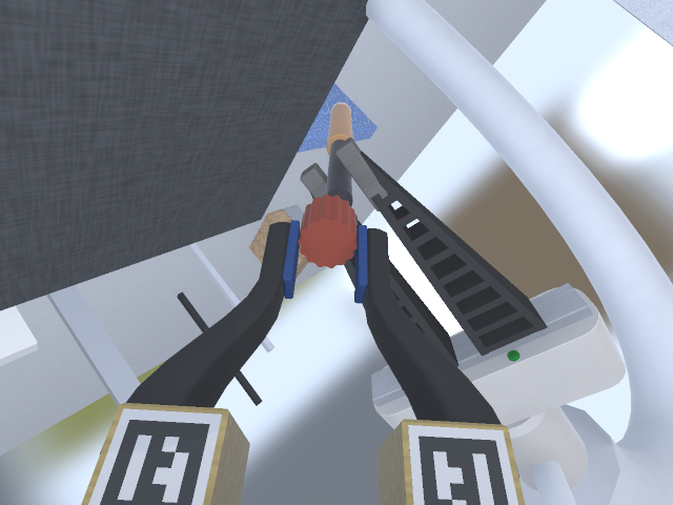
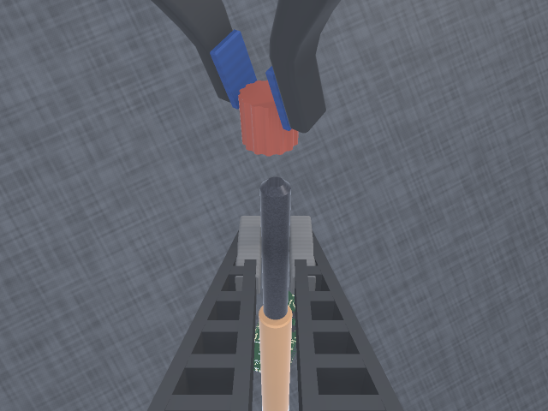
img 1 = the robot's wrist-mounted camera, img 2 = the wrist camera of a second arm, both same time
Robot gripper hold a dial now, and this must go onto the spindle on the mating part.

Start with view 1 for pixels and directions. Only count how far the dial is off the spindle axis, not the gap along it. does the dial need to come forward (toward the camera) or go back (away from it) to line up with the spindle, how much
back, 1.0 mm

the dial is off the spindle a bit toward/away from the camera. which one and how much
toward, 1.0 mm

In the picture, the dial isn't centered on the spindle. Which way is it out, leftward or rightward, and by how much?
Leftward, 2.6 mm

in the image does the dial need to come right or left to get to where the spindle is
right

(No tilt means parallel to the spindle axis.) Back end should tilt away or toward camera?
toward

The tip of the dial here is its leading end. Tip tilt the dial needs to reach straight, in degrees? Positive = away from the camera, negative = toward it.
+2°
